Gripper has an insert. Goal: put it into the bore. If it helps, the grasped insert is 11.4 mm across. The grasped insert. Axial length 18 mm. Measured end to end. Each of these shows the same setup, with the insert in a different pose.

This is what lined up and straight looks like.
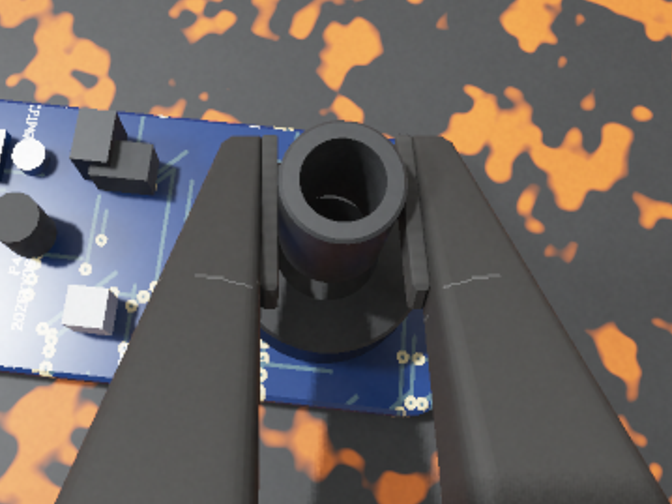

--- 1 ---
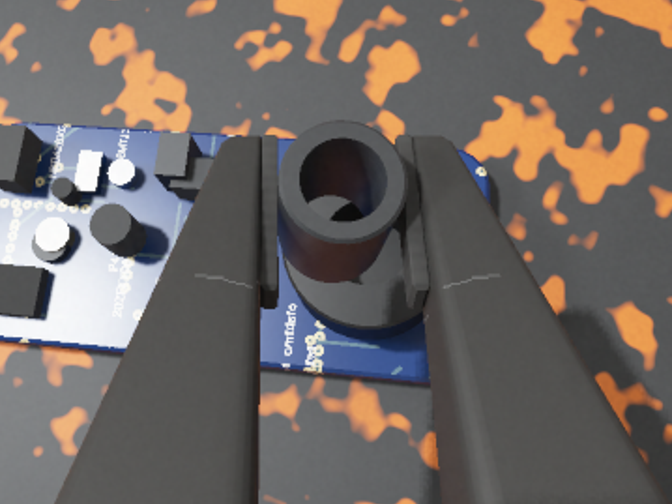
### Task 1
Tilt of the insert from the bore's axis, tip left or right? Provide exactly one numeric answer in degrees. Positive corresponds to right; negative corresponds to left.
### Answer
-7

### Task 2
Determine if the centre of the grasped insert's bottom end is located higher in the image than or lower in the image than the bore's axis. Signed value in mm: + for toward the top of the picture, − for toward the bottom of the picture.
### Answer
-5.2

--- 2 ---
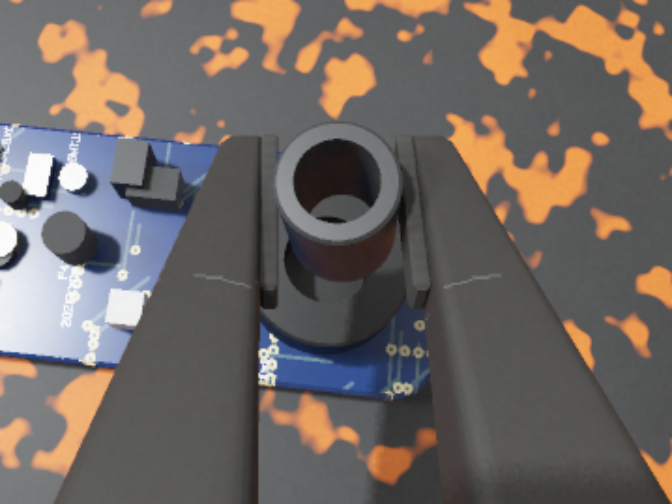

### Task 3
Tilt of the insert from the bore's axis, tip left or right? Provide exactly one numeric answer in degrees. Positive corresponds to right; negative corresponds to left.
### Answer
5

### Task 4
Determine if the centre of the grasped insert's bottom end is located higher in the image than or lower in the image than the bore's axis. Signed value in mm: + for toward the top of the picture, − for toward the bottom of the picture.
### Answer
-2.4

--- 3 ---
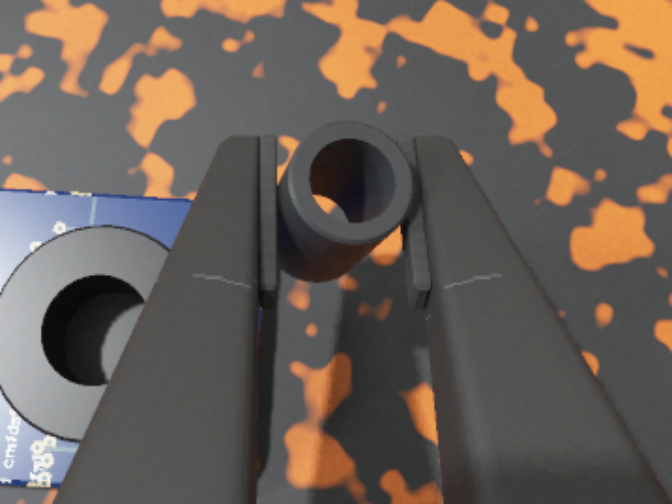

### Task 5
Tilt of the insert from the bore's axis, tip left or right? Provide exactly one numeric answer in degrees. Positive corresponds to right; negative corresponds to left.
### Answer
-8

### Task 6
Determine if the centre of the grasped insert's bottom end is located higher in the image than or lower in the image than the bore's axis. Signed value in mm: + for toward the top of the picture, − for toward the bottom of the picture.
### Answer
9.7

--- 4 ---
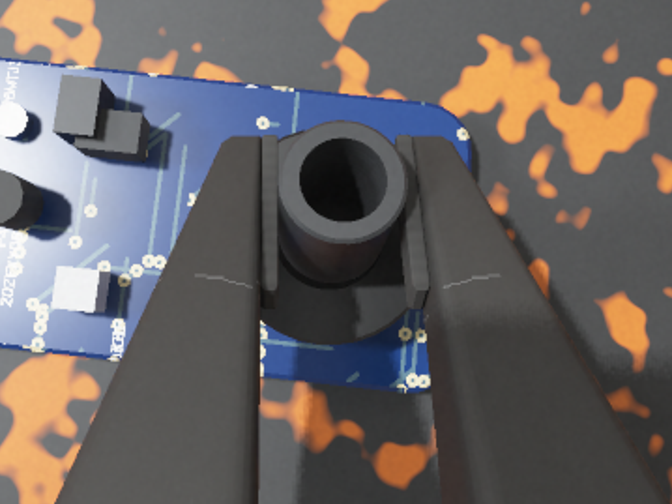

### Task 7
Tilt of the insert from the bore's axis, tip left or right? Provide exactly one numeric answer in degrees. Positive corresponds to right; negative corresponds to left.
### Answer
0

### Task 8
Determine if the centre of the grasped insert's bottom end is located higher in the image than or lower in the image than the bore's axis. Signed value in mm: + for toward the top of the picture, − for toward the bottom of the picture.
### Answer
0.2

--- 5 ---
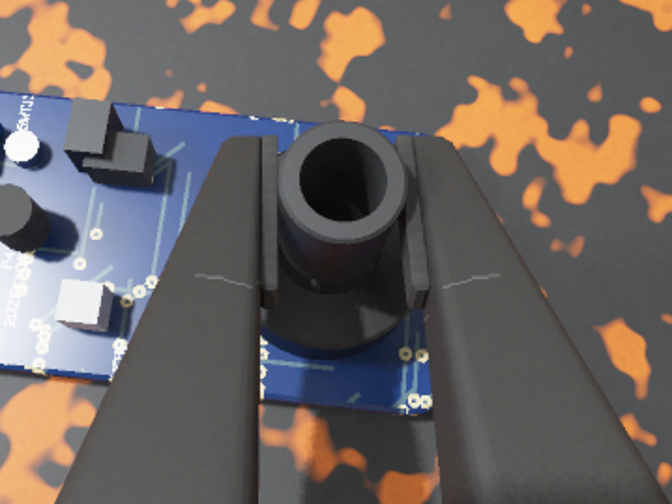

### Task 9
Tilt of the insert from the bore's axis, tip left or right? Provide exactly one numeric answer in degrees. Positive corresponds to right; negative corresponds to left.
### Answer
0

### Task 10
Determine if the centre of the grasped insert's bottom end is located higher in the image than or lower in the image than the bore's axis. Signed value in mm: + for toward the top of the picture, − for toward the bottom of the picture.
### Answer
-0.1

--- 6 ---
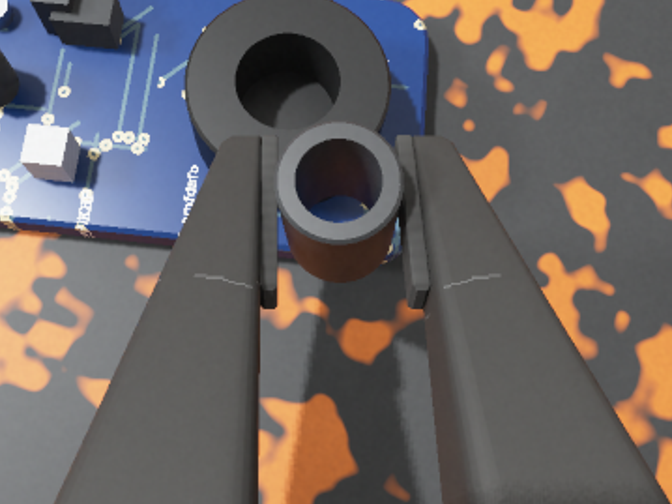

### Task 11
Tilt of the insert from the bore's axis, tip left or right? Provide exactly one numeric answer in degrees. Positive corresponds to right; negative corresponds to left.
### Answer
4

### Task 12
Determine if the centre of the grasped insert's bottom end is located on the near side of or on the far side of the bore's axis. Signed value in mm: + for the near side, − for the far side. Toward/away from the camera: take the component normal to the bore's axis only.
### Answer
17.0

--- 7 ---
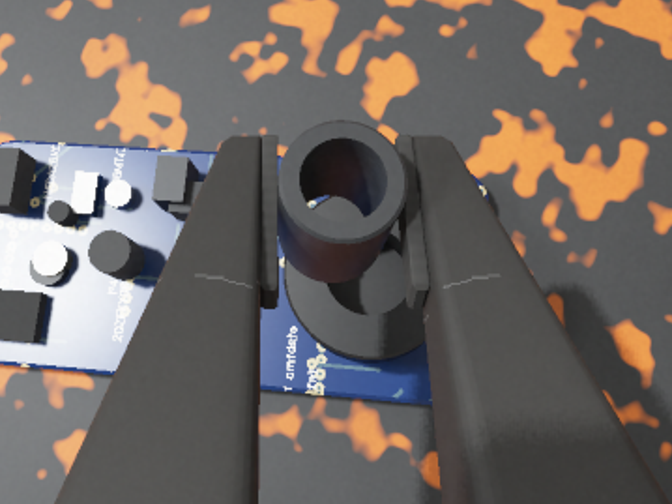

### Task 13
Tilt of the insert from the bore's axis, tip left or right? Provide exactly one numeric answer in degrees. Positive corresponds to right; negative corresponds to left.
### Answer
-6

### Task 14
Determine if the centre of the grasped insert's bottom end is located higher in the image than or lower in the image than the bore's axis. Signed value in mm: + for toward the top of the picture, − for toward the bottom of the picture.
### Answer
0.4
